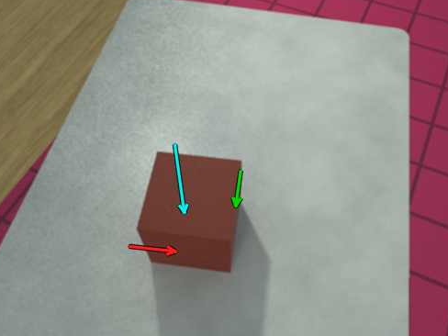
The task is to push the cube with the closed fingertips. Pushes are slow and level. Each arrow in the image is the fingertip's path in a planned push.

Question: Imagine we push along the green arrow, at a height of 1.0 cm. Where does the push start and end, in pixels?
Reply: From (240, 171) to (235, 205)

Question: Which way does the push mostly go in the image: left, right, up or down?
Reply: down

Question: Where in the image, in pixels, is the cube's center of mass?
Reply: (194, 213)

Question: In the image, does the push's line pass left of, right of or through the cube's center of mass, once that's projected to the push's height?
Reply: Right of it

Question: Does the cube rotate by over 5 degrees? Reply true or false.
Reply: true
